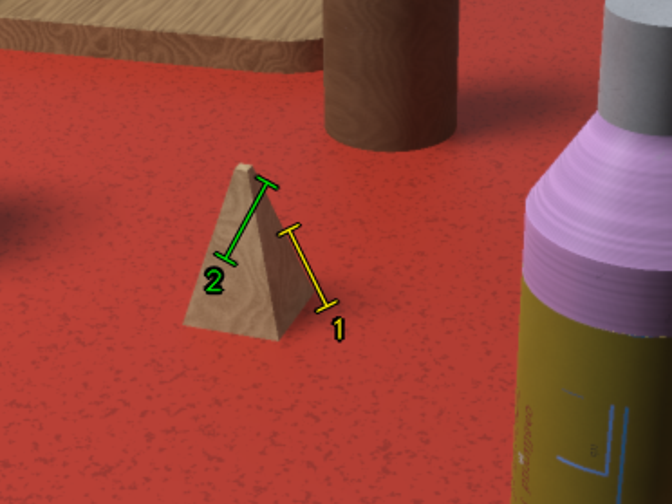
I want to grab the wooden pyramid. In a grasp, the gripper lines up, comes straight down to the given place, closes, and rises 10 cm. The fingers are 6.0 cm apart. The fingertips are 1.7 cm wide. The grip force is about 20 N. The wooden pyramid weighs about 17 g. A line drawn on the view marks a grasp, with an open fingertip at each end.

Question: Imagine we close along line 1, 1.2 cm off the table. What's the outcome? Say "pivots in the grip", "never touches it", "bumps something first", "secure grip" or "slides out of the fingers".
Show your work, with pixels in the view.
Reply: Open fingertips: (288, 229) and (326, 306)
Way in: clear.
The fingers overlap it by 1.8 cm from their tips.
They meet a corner or a slope.
That's too steep for friction to hold.
Answer: slides out of the fingers
